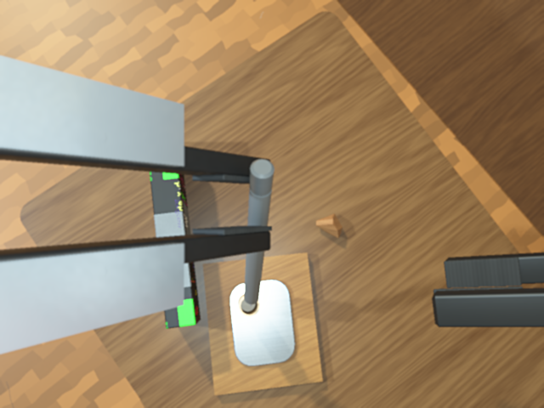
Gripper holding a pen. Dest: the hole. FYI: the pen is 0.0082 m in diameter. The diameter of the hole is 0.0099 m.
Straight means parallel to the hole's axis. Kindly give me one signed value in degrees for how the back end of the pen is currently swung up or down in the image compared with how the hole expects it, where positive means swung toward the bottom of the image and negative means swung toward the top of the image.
-23°
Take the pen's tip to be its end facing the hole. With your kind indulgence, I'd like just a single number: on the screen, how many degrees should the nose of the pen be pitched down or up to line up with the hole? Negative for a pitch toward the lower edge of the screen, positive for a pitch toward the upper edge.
+23°
